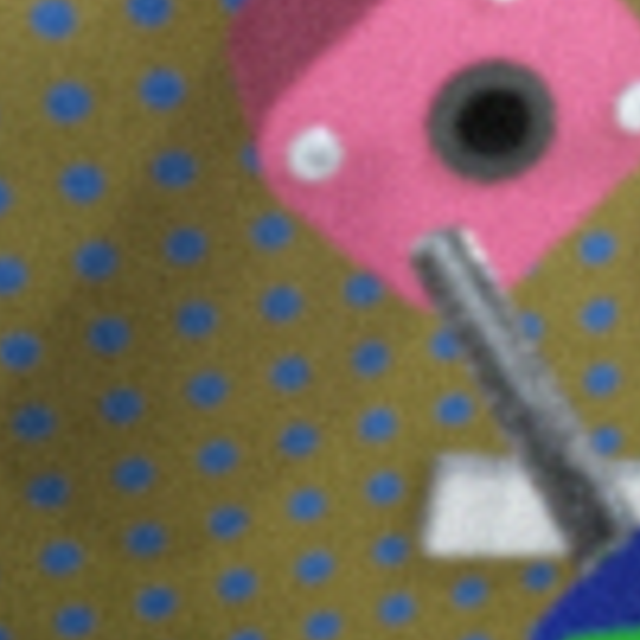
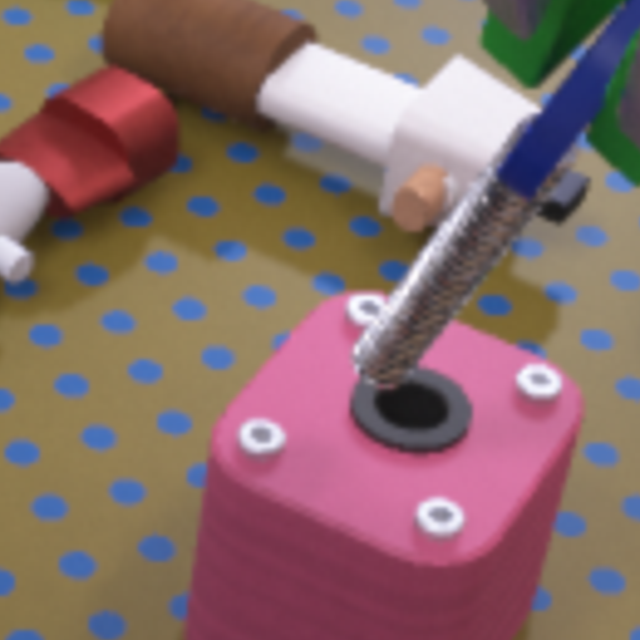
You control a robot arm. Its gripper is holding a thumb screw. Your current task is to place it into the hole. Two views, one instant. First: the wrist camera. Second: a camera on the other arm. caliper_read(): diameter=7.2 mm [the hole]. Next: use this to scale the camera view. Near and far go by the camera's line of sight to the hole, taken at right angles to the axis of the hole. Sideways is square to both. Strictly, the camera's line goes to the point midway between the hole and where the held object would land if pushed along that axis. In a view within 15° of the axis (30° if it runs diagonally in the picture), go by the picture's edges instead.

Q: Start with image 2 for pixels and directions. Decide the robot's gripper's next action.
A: Tilt the thumb screw's tail end 18 degrees left and 10 degrees away from the camera, pivoting on its leading end. Shift the thumb screw 4 mm right and 9 mm away from the camera. Then slide it straight in.
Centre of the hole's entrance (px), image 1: (494, 124)
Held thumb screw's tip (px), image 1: (439, 248)
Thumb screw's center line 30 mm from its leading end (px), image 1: (591, 516)
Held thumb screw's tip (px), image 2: (378, 363)
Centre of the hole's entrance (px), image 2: (411, 404)
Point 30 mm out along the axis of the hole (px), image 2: (462, 160)
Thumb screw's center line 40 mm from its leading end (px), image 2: (579, 100)
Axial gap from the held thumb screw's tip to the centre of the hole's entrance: 12 mm
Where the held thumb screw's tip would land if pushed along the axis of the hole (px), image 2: (360, 455)
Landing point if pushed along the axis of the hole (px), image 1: (412, 190)

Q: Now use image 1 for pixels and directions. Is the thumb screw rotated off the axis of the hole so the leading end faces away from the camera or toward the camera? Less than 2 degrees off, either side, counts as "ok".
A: Toward

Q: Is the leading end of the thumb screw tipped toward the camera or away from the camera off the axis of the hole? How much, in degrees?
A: Toward, 20 degrees
